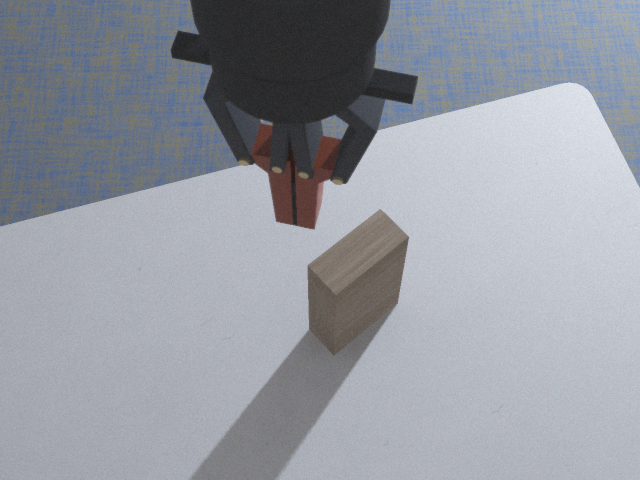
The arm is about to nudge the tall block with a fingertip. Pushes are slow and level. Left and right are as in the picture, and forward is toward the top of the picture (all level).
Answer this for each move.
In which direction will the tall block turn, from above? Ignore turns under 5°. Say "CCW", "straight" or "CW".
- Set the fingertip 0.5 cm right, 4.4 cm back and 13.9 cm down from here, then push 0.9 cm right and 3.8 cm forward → CW
